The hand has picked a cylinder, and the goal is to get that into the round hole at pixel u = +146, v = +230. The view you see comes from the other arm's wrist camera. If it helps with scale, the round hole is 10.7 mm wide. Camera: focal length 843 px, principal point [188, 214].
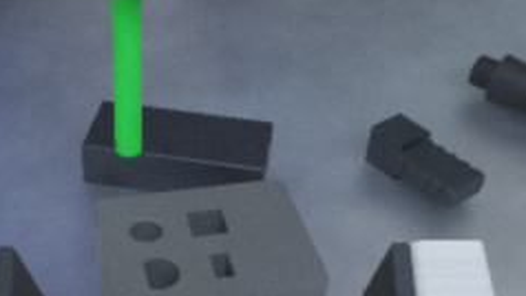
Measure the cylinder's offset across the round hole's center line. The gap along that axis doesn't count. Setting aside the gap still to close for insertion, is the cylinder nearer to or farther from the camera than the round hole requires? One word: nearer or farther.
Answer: farther

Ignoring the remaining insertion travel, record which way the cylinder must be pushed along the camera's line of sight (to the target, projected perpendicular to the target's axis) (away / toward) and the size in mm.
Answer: Toward, 20.3 mm

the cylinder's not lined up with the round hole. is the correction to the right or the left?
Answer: to the right
